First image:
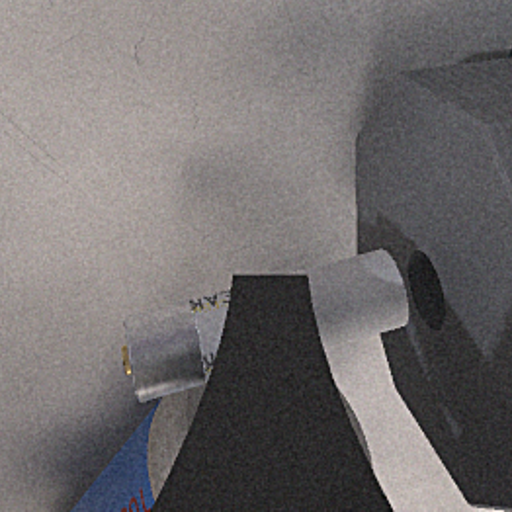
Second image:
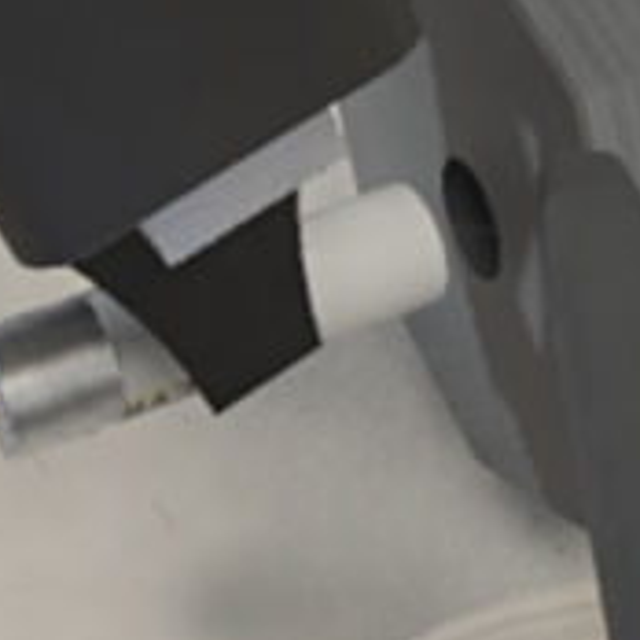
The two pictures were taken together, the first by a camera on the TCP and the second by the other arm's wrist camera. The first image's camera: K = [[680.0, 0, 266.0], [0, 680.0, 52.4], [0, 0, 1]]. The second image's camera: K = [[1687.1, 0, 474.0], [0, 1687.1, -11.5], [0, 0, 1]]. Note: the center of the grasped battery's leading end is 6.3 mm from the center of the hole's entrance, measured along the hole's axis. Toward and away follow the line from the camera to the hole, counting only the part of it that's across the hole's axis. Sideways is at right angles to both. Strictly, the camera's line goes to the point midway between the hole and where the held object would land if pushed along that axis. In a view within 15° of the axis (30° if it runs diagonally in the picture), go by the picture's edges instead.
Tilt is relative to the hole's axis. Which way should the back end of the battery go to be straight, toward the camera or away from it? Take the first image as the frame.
Toward the camera, by 2°.
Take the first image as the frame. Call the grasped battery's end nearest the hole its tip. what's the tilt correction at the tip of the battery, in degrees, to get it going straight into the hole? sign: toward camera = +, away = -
-2°
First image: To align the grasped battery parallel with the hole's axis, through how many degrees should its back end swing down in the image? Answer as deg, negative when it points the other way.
-3
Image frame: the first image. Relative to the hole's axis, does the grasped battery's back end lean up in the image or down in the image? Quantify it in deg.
3° down
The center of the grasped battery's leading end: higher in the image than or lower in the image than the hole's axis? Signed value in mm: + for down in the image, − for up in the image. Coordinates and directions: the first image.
-1.7
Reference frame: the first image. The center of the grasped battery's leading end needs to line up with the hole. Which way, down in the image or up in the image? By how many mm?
1.7 mm down
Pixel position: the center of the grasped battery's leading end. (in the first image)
(393, 286)
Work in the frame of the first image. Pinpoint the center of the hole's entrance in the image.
(425, 289)
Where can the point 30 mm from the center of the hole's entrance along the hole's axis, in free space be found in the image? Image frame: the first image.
(275, 321)
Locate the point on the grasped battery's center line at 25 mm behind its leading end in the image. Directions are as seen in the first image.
(268, 321)
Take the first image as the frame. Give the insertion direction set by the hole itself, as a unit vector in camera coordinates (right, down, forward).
[0.96, -0.11, 0.24]
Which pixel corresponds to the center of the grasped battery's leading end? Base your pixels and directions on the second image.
(418, 241)
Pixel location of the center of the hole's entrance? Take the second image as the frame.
(470, 218)
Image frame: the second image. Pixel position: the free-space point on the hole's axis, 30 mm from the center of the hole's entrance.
(225, 302)
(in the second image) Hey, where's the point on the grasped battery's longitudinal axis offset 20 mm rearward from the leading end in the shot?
(258, 299)
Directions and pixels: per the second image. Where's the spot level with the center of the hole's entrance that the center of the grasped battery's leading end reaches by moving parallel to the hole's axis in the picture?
(466, 224)
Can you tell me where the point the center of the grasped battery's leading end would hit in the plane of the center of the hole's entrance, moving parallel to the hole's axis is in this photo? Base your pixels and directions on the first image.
(423, 280)
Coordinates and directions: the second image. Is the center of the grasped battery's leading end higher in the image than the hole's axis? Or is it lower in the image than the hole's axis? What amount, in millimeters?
0.5 mm lower
